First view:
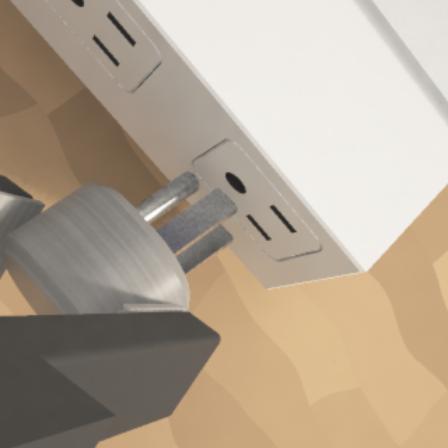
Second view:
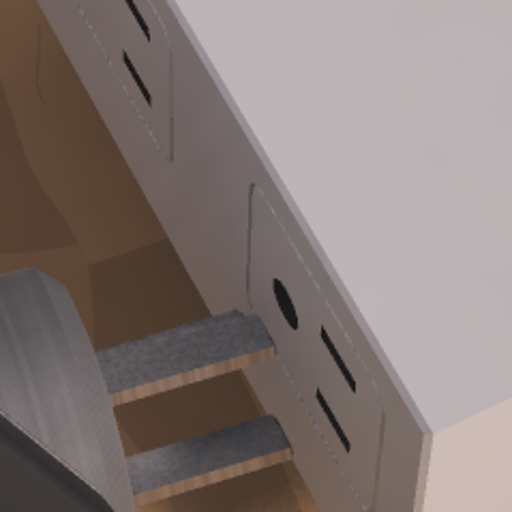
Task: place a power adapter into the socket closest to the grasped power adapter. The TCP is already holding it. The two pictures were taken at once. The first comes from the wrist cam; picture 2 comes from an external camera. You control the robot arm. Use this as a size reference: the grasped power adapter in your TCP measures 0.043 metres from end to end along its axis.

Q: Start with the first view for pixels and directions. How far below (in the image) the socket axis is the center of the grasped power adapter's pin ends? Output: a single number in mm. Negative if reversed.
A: -7.2
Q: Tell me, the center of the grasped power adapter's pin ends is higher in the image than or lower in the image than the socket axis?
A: higher
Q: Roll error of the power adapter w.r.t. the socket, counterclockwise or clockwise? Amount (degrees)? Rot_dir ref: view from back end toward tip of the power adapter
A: counterclockwise, 27°
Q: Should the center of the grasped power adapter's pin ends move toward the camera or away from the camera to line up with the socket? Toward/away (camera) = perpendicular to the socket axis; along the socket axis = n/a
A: toward
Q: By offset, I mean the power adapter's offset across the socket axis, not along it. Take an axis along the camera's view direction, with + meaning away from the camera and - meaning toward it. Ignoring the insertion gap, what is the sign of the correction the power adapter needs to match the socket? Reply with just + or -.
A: -
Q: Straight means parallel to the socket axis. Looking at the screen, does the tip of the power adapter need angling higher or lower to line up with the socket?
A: Higher
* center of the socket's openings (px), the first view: (254, 204)
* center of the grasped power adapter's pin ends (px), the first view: (211, 198)
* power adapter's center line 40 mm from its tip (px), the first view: (58, 305)
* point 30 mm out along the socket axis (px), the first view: (153, 304)
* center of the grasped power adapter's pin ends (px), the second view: (262, 359)
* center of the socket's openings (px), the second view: (311, 349)
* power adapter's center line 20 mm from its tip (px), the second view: (79, 413)
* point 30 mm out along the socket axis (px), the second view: (41, 471)
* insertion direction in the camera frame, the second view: [0.89, -0.33, 0.31]
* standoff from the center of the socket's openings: 2.4 mm
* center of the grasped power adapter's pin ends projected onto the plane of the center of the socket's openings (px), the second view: (282, 350)
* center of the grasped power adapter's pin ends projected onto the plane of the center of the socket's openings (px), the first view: (219, 191)
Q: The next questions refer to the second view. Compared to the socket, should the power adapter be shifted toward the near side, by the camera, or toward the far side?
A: Toward the near side, 11.4 mm.
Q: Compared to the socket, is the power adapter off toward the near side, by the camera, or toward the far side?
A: Toward the far side, 11.4 mm.
